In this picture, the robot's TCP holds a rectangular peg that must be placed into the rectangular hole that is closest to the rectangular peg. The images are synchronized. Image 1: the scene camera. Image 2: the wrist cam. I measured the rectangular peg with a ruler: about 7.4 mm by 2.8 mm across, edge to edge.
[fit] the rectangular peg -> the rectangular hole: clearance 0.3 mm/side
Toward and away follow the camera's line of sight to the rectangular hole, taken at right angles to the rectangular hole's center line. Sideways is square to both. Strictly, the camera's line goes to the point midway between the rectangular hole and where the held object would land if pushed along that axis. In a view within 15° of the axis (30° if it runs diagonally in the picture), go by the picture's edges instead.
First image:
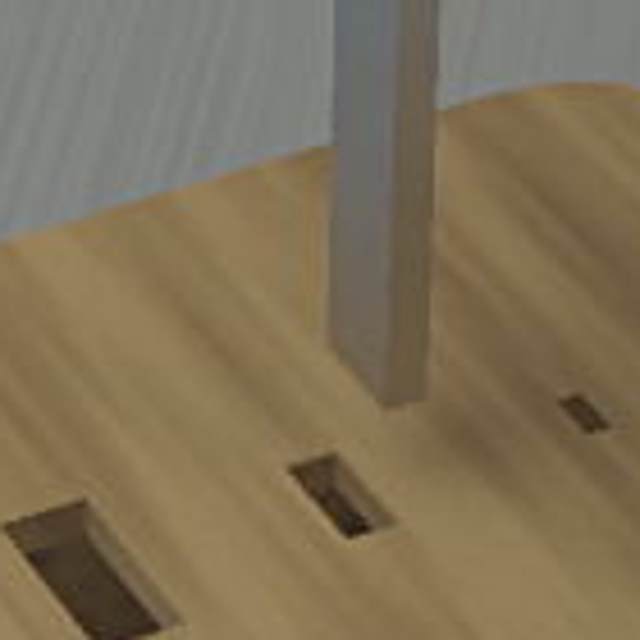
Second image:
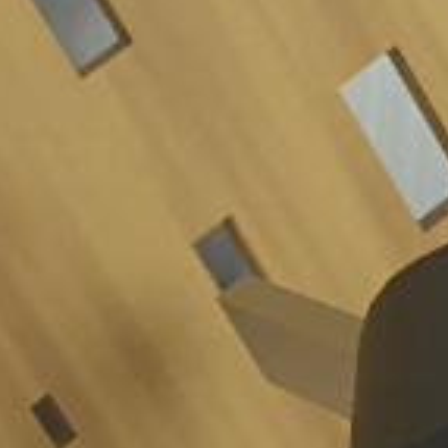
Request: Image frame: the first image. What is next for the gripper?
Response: Shift the rectangular peg 2.0 mm left and 2.3 mm closer to the camera. Then push it straight in.
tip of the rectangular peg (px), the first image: [376, 376]
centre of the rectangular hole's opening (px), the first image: [341, 492]
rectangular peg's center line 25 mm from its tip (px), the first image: [386, 30]
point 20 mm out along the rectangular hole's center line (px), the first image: [343, 223]
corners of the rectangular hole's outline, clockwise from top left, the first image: [286, 465], [335, 449], [398, 520], [348, 536]
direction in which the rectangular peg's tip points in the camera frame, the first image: [0.01, 0.82, 0.57]
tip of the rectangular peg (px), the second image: [255, 326]
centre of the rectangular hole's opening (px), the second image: [238, 275]
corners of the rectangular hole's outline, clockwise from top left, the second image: [193, 245], [230, 217], [283, 304], [247, 333]
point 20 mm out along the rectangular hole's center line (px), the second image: [360, 320]
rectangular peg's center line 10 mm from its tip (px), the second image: [314, 352]
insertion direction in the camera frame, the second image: [-0.47, 0.04, 0.88]
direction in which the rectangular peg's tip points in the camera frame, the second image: [-0.46, 0.04, 0.89]
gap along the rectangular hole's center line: 7.1 mm
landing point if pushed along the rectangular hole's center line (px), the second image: [215, 310]
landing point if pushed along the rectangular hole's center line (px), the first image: [375, 470]

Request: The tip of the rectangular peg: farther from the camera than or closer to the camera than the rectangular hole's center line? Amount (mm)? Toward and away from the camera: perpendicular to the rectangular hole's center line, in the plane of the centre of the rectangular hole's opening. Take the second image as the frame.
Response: closer, 0.8 mm

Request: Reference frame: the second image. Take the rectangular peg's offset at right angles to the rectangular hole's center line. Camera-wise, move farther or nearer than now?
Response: Farther

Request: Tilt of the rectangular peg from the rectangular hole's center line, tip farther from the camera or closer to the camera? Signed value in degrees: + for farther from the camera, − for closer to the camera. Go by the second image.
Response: 1

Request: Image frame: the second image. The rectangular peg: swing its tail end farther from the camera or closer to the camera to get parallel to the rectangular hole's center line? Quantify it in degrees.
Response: farther, 1°
